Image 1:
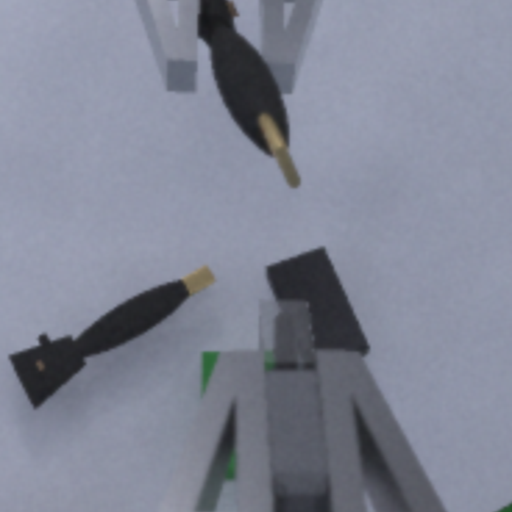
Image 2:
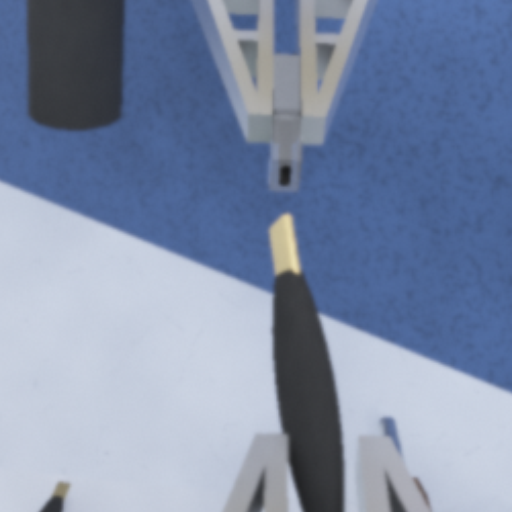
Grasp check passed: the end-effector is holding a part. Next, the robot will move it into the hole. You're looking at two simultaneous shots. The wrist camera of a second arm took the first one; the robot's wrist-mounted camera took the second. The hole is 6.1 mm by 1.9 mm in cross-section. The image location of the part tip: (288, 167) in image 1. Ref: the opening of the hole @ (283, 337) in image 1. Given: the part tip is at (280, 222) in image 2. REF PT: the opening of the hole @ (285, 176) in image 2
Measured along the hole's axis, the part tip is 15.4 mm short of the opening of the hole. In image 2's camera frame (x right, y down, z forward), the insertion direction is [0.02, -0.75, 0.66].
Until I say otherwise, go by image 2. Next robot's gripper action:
Tilt the part's tail end 8.3° left and 7.3° closer to the camera, pivoting on its leading end. Roll it 21.8° counterclockwise, as seen from its tail end. Shift the part 0.7 mm right and 10.4 mm farther from the camera. Then push it straight in.
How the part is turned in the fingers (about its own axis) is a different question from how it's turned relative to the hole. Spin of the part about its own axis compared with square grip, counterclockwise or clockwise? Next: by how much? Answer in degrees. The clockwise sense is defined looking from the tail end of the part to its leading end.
24.0° clockwise
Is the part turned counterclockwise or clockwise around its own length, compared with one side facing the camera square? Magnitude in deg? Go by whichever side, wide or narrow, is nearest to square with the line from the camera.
29.0° clockwise
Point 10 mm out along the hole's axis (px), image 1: (277, 276)
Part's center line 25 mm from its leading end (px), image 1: (246, 85)
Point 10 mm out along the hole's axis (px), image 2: (285, 228)
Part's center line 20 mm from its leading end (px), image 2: (301, 358)
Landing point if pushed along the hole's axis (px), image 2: (281, 138)
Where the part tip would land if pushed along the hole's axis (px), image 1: (297, 251)
